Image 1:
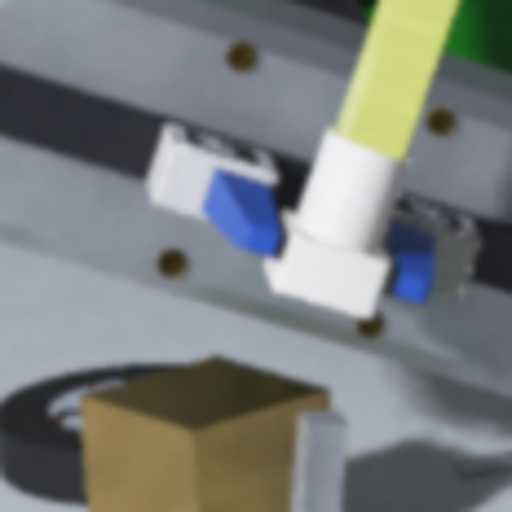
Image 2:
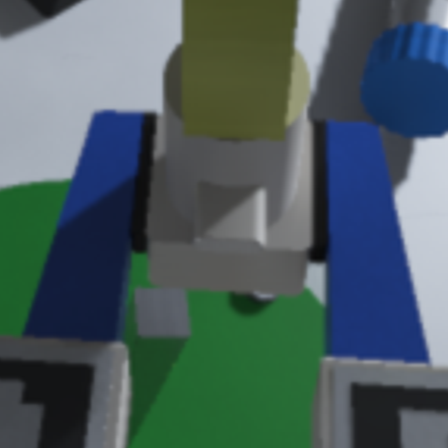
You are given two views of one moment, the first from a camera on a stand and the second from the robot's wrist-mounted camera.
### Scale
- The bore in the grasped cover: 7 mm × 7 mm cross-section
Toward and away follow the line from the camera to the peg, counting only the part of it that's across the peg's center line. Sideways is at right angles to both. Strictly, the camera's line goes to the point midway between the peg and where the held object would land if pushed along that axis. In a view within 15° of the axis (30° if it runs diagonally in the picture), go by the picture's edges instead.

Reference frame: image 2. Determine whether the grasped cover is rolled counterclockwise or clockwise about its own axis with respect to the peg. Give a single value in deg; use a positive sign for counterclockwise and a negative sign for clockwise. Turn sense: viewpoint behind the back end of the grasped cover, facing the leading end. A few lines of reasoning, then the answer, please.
Across its leading end, its midline runs from [154, 221] to [304, 230]
Matched to the peg, that would run from [154, 232] to [303, 219]
So it's rolled about 10° clockwise
So: -10
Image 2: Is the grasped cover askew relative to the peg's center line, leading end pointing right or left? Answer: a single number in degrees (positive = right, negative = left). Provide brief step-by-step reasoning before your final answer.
Leading end at [229, 226]
30 mm back along its center line: [238, 41]
If it were straight, that would be at [320, 48]
The difference has a component of 77.0 px left
At about 11.64 px/mm, that's 77.0 / 11.64 = 6.6 mm
Its back end leans asin(6.6 / 30) = 13° that way, so its leading end points right
So: 13
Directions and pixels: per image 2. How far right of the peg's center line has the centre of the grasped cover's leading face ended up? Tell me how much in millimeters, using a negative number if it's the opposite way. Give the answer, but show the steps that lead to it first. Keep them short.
Leading end at [229, 226], peg at [162, 312]
Gap along the axis ≈ 20.2 mm
Pushed straight on, it lands at [185, 311]
Its miss has a component of 20.2 px right
Scale that way ≈ 8.38 px/mm
Offset = 20.2 / 8.38 = 2.4 mm
So: 2.4
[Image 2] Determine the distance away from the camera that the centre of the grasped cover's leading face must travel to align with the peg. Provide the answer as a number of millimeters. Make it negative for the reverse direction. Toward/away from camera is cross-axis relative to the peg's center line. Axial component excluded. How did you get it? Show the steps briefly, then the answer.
Image 2: leading end at [229, 226], peg at [162, 312]
Image 1: leading end at [317, 292], peg at [324, 417]
Let g be the gap along the axis, d the offset away from image 2's camera, and s the offset to the right in image 2
s ≈ 2.4 mm
In image 2 it looks 11.3 mm out along the axis: 0.5 g + 0.87 d - 0.02 s = 11.3
In image 1 it looks 19.1 mm out along the axis: 0.96 g - 0.27 d + 0.06 s = 19.1
Solving: g = 20.2 mm, d = 1.5 mm
So: -1.5
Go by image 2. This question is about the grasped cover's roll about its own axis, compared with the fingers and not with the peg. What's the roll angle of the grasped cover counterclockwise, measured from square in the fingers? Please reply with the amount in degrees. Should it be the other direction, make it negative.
0
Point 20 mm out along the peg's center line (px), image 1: [335, 293]
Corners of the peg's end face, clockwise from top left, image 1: [298, 411], [338, 411], [349, 423], [309, 423]
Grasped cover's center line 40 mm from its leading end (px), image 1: [401, 49]
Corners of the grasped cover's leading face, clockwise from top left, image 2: [160, 160], [304, 168], [304, 298], [148, 288]
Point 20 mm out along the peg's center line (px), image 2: [203, 227]
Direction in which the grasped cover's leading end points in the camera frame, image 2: [0.04, 0.62, 0.78]
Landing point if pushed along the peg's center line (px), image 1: [306, 417]
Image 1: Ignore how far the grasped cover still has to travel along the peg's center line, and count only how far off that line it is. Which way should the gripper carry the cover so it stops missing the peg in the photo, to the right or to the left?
It should carry it to the right.
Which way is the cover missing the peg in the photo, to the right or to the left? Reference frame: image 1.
It's missing it to the left.
